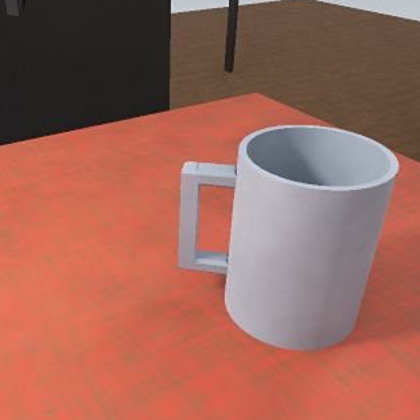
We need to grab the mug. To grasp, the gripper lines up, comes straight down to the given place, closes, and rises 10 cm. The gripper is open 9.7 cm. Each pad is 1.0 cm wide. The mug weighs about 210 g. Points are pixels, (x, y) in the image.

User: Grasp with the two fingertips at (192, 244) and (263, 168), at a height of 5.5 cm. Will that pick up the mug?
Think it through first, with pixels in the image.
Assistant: Way in: clear.
The fingers overlap it by 3.9 cm from their tips.
Width at the pads: 3.7 cm
Once gripped, the pads press on it head-on.
Weight: about 210 g
Center of mass: (287, 243), 3.2 cm horizontally from the middle of where it's gripped
The pads can hold that.
Answer: Yes.
